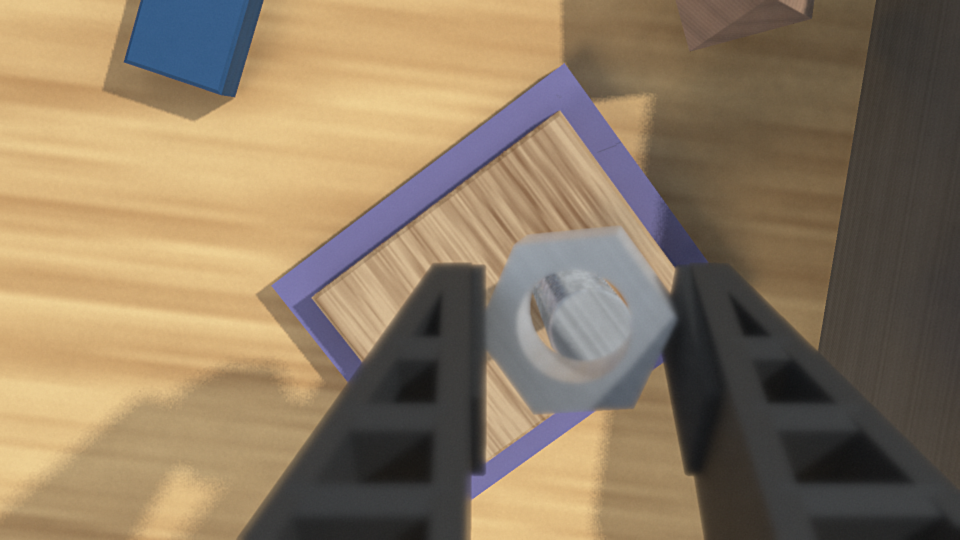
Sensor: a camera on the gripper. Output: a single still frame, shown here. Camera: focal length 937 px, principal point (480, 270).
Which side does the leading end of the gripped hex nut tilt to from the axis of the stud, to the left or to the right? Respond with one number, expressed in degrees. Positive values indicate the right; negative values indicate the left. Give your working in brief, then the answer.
Leading end at (582, 309)
10 mm back along its center line: (572, 330)
If it were straight, that would be at (594, 329)
The difference has a component of 21.5 px to the left
At about 11.14 px/mm, that's 21.5 / 11.14 = 1.9 mm
Its rear end leans asin(1.9 / 10) = 11° that way, so its leading end points to the right
=> 11
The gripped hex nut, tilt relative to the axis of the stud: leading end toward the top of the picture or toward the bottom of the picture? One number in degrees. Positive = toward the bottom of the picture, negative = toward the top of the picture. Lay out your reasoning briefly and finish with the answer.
Leading end at (582, 309)
10 mm back along its center line: (572, 330)
If it were straight, that would be at (594, 329)
The difference has a component of 0.5 px toward the bottom of the picture
At about 10.93 px/mm, that's 0.5 / 10.93 = 0.0 mm
Its rear end leans asin(0.0 / 10) = 0° that way
=> 0
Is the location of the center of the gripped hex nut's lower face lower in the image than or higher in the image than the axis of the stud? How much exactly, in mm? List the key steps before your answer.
Leading end at (582, 309), stud at (591, 329)
Gap along the axis ≈ 13.2 mm
Pushed straight on, it lands at (569, 287)
Its miss has a component of 42.0 px toward the top of the picture
Scale that way ≈ 8.59 px/mm
Offset = 42.0 / 8.59 = 4.9 mm
=> Higher, 4.9 mm
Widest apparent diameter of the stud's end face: 84 px
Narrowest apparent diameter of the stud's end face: 81 px
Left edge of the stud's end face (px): (549, 329)
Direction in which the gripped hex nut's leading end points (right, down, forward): [0.19, -0.15, 0.97]
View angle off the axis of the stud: 14°
